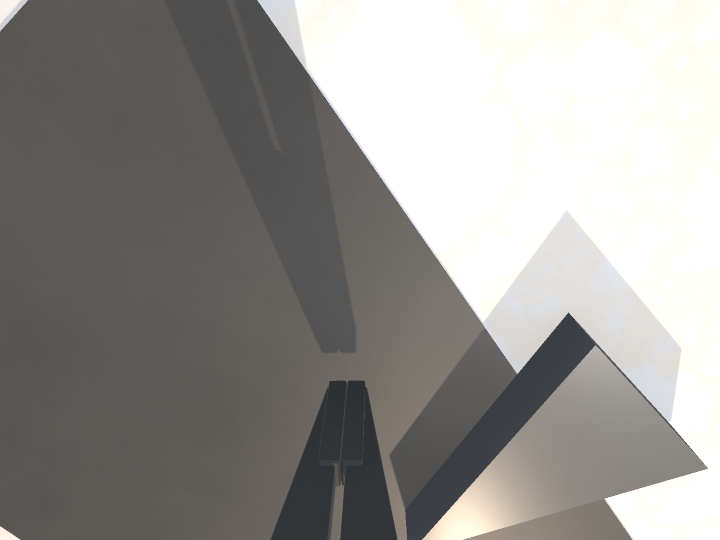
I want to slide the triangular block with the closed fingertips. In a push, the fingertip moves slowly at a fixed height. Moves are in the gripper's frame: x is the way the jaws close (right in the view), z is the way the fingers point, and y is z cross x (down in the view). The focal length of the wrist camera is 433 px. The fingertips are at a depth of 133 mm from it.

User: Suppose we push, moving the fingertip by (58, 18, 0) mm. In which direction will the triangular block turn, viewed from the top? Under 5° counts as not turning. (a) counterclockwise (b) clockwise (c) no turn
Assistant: c
